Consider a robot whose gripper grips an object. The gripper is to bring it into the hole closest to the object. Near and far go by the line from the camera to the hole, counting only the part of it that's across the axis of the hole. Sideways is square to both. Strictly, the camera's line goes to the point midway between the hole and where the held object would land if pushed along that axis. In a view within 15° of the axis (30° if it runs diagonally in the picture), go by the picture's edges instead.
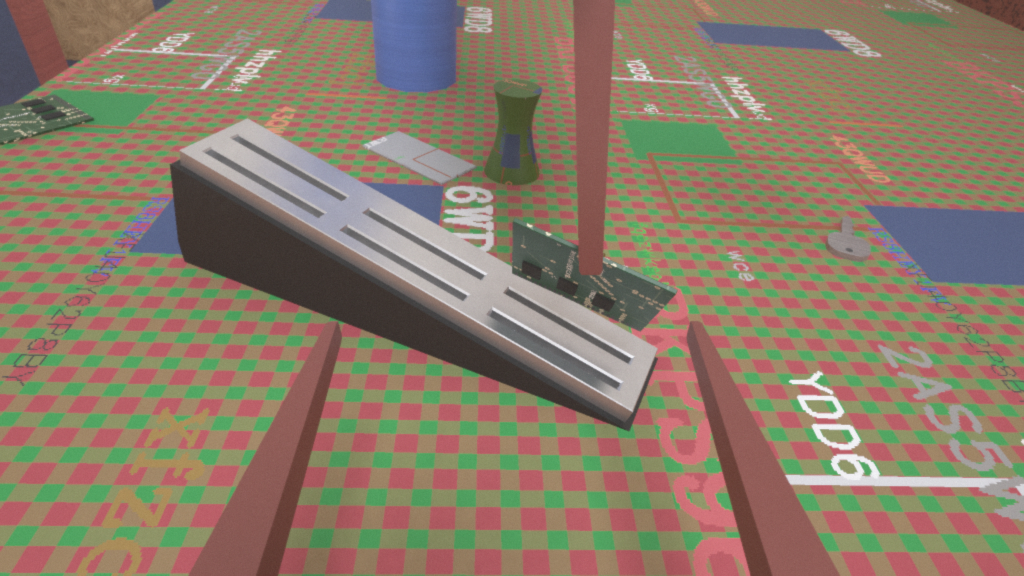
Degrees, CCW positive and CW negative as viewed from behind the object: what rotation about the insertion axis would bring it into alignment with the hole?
-5°
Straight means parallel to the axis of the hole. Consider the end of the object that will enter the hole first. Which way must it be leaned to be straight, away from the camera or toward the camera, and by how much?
Toward the camera, 33°
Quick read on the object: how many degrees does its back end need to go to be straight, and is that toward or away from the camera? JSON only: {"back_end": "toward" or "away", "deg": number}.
{"back_end": "away", "deg": 33}
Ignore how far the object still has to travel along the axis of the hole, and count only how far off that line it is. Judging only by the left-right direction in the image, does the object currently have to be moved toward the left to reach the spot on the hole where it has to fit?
No
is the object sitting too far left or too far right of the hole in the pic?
too far left
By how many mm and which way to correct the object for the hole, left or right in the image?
1.7 mm right
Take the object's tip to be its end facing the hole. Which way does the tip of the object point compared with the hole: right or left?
Right
